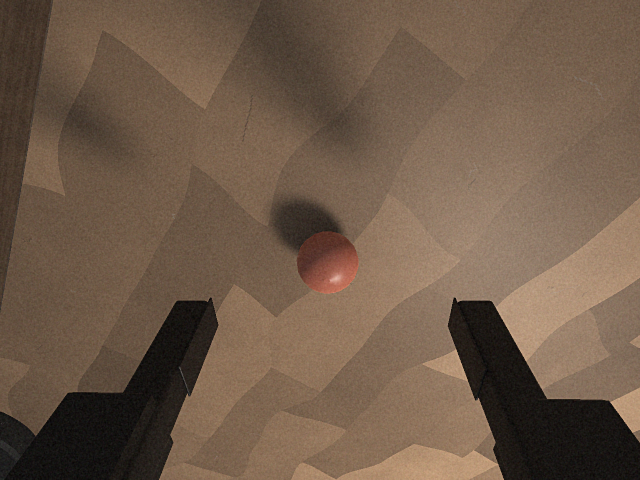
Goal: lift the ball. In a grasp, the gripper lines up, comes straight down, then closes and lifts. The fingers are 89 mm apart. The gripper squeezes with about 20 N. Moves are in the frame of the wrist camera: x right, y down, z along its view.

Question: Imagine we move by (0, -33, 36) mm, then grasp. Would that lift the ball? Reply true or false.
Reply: false
